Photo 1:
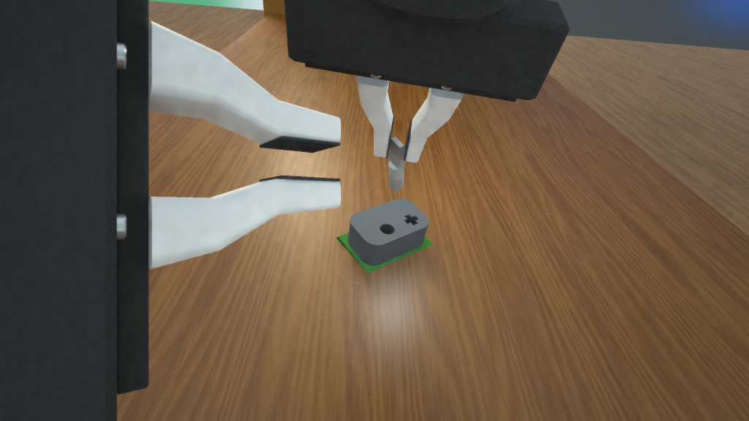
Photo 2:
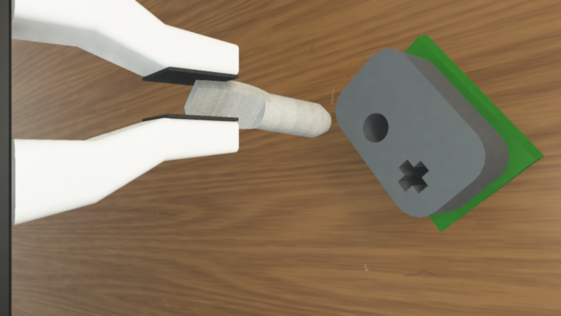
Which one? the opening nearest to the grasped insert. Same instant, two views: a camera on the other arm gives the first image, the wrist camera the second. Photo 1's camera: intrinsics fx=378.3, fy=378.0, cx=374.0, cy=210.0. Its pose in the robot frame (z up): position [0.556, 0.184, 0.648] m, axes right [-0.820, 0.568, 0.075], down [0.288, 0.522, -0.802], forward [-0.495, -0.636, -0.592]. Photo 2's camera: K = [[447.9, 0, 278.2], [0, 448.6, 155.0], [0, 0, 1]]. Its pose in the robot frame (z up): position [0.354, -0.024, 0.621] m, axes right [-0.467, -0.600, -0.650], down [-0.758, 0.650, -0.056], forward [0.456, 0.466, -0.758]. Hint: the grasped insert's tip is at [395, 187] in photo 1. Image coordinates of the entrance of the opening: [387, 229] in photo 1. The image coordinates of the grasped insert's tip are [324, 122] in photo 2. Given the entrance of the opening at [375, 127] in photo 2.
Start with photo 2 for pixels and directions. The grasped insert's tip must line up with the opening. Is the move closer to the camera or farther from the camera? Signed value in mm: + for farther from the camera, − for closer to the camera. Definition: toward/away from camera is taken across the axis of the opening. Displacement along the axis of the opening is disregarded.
4.3
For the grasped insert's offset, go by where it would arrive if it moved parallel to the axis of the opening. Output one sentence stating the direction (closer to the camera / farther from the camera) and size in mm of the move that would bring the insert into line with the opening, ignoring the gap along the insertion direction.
Move it 4.3 mm farther from the camera.
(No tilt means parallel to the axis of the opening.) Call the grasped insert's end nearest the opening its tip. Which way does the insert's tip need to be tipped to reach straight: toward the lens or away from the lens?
Away from the lens, by 15°.
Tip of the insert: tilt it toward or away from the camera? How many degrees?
Away, 15°
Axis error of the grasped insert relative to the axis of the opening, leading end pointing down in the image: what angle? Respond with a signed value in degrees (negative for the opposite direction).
5
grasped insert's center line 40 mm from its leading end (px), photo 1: [397, 144]
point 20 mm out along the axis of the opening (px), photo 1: [391, 207]
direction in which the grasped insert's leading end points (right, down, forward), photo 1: [0.02, 0.58, 0.81]
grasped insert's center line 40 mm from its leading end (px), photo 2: [197, 98]
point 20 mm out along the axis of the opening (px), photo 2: [341, 125]
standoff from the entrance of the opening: 34.5 mm
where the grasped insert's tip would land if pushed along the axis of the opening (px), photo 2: [386, 127]
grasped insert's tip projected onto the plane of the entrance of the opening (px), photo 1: [387, 225]
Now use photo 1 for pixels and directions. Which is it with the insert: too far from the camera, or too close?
Too far from the camera, 4.3 mm.
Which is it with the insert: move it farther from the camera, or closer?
Move it closer to the camera, 4.3 mm.
